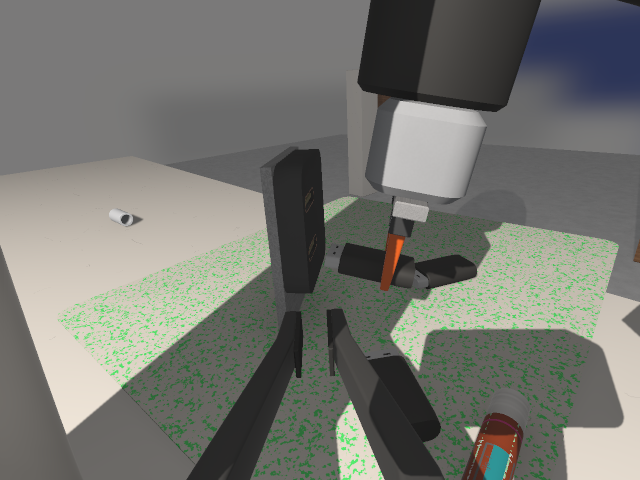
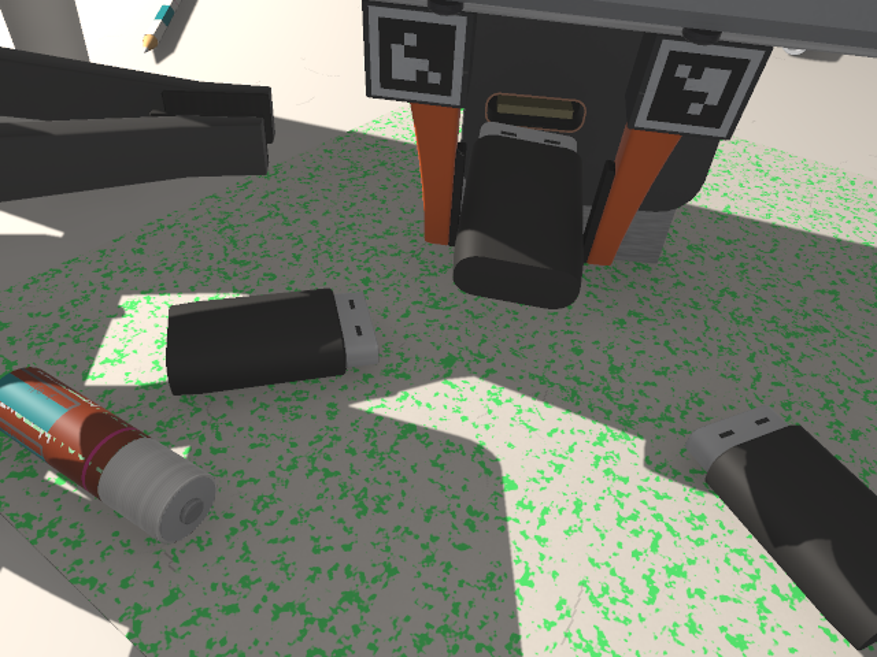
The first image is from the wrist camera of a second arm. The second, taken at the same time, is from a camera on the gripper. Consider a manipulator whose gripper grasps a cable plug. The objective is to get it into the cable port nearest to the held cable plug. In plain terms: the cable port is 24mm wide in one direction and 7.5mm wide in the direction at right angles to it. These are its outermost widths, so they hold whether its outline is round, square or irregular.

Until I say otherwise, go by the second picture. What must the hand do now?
Tilt the cable plug's back end 6° right and 10° to the near side, pivoting on its tip. Turn it 4° counterclockwise, as seen from its back end. Move the cable plug 2.5 mm right and 2.9 mm to the near side. Then slide it straight in.
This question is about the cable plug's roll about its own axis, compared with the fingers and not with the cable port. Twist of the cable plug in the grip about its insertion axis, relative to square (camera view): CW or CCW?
CW
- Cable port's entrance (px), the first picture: [312, 247]
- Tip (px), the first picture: [328, 254]
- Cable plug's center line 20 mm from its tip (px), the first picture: [363, 261]
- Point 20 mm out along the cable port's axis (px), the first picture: [348, 247]
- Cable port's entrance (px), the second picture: [535, 112]
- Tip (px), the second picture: [527, 140]
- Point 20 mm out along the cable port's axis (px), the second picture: [539, 148]
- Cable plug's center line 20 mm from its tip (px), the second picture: [523, 194]
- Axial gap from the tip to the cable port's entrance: 8.9 mm
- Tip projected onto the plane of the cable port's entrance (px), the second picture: [526, 125]
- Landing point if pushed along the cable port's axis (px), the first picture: [312, 254]
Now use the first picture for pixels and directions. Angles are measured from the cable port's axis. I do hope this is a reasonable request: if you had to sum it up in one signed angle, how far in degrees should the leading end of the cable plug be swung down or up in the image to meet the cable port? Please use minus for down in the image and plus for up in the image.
-12°
